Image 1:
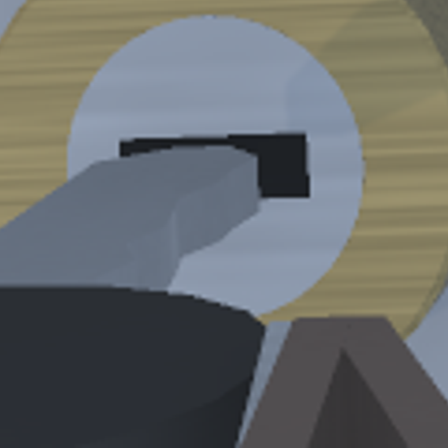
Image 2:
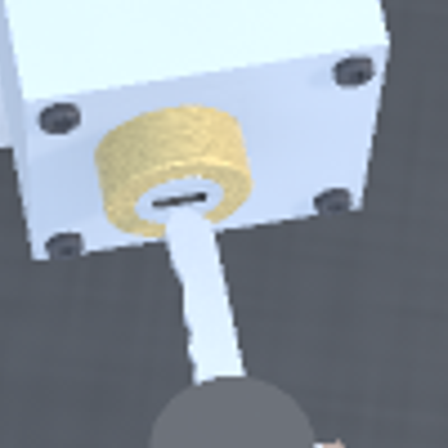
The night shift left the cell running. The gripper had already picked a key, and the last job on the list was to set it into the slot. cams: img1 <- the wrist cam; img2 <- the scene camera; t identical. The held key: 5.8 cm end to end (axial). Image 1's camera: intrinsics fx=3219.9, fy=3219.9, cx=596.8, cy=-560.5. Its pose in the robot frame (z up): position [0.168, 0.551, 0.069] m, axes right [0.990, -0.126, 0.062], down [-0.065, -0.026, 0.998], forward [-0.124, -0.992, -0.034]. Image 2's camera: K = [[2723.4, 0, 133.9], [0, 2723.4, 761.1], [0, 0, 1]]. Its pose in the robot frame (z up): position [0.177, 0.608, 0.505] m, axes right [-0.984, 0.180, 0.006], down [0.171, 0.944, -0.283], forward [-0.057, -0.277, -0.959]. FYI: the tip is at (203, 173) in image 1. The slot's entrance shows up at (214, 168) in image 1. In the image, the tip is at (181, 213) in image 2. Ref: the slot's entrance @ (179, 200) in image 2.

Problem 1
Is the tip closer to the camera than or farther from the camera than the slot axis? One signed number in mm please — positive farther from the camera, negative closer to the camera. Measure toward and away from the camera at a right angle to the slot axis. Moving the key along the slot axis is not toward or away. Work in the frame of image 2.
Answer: 0.2
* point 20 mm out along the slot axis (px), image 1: (100, 261)
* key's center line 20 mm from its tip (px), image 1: (84, 268)
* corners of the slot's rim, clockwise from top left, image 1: (118, 139), (306, 132), (310, 197), (122, 204)
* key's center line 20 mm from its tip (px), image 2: (204, 321)
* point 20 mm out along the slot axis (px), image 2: (201, 308)
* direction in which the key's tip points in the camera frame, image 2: [-0.18, -0.94, 0.28]
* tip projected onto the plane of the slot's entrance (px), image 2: (179, 201)
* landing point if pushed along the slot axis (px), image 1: (214, 164)
